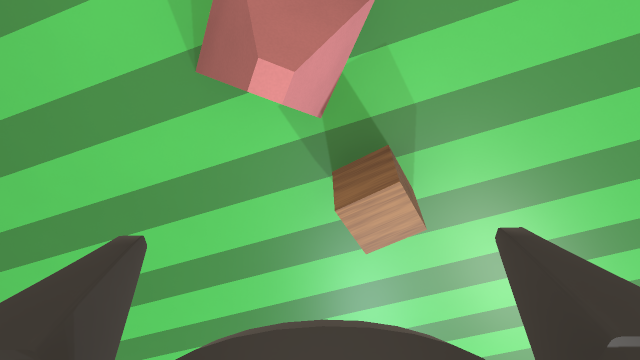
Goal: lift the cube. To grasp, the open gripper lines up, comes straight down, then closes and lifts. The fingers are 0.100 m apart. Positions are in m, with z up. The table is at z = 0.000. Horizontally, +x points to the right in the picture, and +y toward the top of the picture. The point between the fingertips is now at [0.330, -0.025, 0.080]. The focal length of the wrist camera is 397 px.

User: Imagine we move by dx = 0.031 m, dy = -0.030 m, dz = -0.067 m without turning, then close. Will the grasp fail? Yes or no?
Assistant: No

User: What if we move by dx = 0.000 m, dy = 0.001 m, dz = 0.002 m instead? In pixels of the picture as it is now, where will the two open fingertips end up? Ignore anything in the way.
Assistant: [141, 243] and [500, 235]

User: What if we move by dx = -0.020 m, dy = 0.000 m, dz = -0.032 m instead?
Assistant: [119, 176] and [404, 170]

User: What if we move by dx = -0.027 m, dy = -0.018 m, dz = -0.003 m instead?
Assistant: [77, 276] and [393, 269]
